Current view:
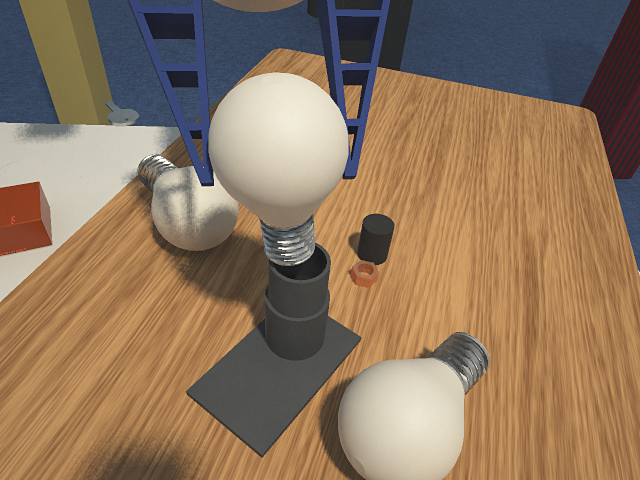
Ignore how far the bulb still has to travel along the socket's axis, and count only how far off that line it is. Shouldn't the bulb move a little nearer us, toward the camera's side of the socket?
Yes
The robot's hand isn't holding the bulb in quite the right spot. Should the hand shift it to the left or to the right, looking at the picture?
It should shift it to the right.
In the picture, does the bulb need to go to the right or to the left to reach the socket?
It needs to go to the right.
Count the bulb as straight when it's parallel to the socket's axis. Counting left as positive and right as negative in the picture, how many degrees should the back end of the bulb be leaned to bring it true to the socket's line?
-6.0°
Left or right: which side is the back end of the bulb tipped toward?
Left
